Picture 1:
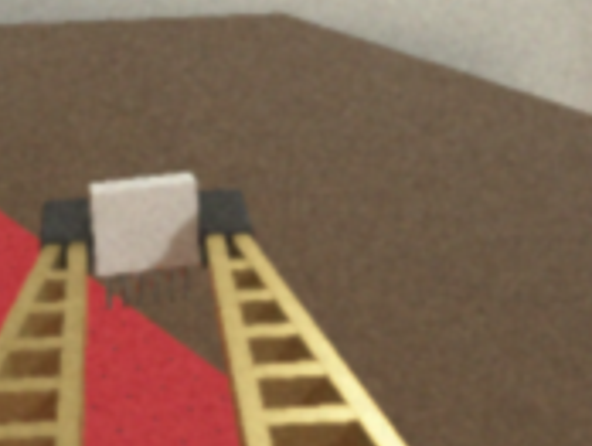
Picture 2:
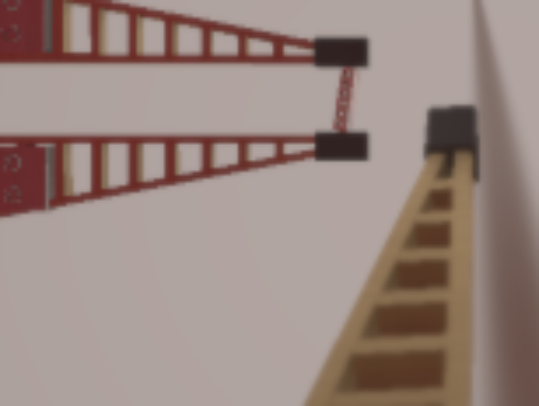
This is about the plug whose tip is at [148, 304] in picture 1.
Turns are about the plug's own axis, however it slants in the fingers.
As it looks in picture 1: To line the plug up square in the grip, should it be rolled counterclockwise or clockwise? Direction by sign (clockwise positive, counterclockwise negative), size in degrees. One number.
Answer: 9

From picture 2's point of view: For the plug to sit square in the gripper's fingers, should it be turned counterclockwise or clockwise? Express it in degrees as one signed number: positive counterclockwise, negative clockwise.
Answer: 9

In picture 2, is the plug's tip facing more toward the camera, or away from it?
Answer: toward

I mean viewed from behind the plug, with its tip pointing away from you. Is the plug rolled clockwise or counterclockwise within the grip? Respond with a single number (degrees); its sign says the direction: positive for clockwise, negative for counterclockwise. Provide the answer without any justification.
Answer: -9

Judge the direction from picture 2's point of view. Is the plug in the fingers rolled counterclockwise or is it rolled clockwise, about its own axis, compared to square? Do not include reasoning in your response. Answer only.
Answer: clockwise
